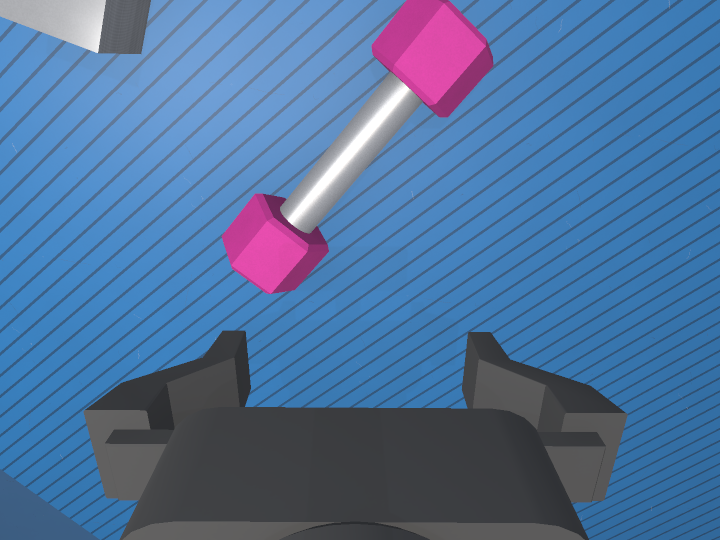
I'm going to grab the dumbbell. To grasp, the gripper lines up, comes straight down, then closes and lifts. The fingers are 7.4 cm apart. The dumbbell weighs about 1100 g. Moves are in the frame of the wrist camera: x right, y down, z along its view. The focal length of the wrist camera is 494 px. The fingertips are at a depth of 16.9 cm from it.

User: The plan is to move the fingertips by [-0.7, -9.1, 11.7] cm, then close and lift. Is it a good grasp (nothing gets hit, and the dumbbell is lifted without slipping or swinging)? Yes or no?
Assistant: No
